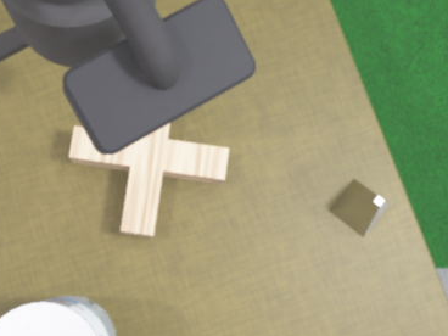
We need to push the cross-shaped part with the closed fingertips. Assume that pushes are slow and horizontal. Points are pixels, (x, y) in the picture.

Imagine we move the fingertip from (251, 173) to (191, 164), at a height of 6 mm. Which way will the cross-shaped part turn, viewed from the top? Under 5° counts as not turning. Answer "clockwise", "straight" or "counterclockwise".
straight

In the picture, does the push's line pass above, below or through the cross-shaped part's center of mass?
Through it

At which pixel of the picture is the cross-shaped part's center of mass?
(149, 155)

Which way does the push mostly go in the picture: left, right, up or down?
left
